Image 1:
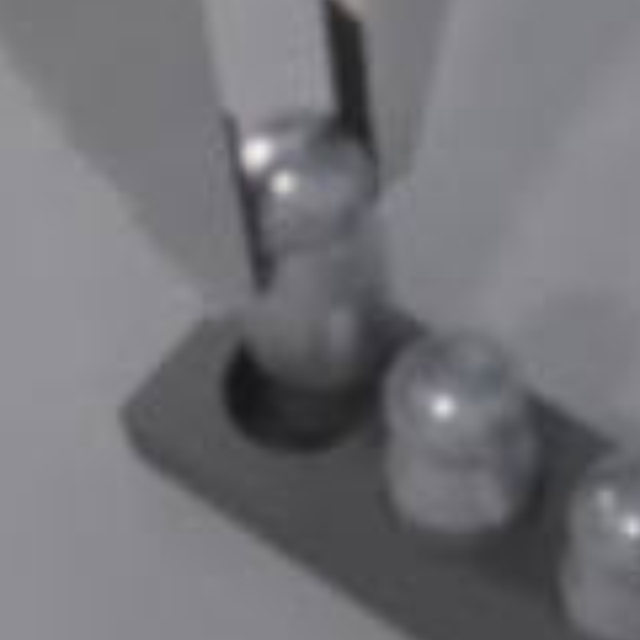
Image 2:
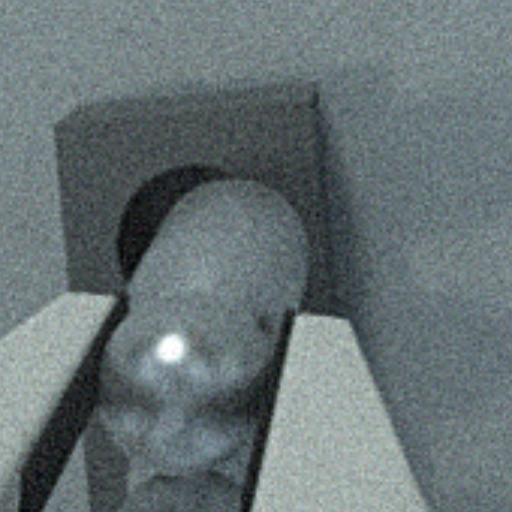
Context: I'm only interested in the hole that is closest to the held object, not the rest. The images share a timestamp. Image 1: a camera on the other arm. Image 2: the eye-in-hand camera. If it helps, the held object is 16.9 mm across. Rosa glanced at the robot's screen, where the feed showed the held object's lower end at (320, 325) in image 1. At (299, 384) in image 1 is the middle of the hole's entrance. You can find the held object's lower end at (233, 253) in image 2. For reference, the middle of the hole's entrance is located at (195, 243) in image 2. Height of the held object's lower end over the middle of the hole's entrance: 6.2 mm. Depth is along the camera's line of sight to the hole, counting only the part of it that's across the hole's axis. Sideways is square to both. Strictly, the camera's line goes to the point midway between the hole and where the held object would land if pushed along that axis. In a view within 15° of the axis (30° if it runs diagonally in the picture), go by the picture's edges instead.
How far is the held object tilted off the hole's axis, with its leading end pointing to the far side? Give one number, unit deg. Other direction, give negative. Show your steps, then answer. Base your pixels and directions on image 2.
Leading end at (233, 253)
30 mm back along its center line: (189, 370)
If it were straight, that would be at (191, 355)
The difference has a component of 13.7 px to the far side
At about 11.27 px/mm, that's 13.7 / 11.27 = 1.2 mm
Its rear end leans asin(1.2 / 30) = 2° that way, so its leading end points to the near side
So: -2
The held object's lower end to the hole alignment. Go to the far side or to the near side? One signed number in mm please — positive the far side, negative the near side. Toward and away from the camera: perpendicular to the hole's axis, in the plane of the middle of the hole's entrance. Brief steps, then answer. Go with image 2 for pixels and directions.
Image 2: leading end at (233, 253), hole at (195, 243)
Image 1: leading end at (320, 325), hole at (299, 384)
Let g be the gap along the axis, d the offset away from image 2's camera, and s the offset to the right in image 2
s ≈ 4.4 mm
In image 2 it looks -0.9 mm out along the axis: 0.31 g + 0.95 d - 0.04 s = -0.9
In image 1 it looks 6.1 mm out along the axis: 0.48 g - 0.86 d + 0.16 s = 6.1
Solving: g = 6.2 mm, d = -2.8 mm
So: 2.8
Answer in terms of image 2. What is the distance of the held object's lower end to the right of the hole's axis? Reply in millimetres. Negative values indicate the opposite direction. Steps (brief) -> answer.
Leading end at (233, 253), hole at (195, 243)
Gap along the axis ≈ 6.2 mm
Pushed straight in, it lands at (239, 237)
Its miss has a component of 38.1 px right
Scale that way ≈ 8.68 px/mm
Offset = 38.1 / 8.68 = 4.4 mm
So: 4.4
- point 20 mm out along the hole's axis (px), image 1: (279, 298)
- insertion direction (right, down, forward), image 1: [0.00, 0.45, 0.89]
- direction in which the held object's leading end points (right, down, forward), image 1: [-0.03, 0.42, 0.90]
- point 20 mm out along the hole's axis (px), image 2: (165, 302)
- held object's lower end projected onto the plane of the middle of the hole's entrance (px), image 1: (325, 351)
